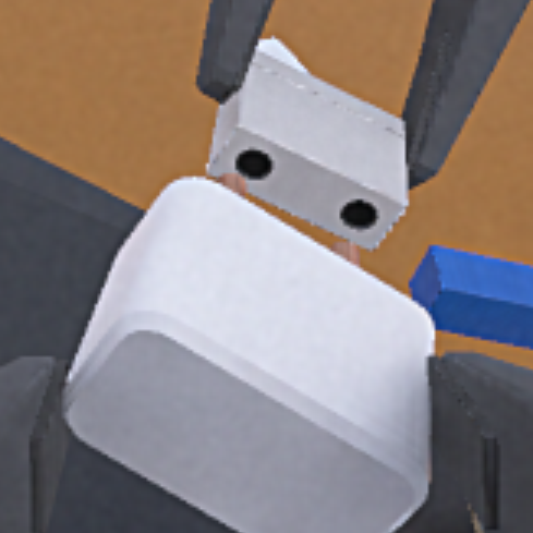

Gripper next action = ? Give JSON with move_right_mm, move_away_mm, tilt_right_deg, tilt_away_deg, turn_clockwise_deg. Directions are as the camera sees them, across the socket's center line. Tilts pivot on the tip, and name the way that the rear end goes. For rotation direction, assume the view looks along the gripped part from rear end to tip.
{"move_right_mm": 2.4, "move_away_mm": 9.0, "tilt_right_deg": 4, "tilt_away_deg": 3, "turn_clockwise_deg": -3}
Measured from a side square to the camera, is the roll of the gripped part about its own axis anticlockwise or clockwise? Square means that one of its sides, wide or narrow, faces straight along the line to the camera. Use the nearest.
clockwise
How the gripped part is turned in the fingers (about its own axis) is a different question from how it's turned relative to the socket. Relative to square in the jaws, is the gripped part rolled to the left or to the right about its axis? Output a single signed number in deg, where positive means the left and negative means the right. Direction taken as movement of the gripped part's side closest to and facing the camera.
-30.2
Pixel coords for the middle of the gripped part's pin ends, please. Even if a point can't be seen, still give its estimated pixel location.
(288, 217)
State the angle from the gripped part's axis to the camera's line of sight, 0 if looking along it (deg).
36.2 deg
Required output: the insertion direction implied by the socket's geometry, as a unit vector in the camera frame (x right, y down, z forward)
[0.14, -0.50, 0.86]
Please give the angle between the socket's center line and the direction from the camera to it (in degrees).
37.8 deg
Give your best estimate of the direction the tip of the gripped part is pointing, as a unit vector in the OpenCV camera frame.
[0.21, -0.44, 0.87]
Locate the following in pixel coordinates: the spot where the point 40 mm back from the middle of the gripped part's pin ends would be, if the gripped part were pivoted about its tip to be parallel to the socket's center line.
(270, 438)
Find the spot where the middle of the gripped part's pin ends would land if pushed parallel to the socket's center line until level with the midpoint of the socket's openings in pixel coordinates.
(295, 142)
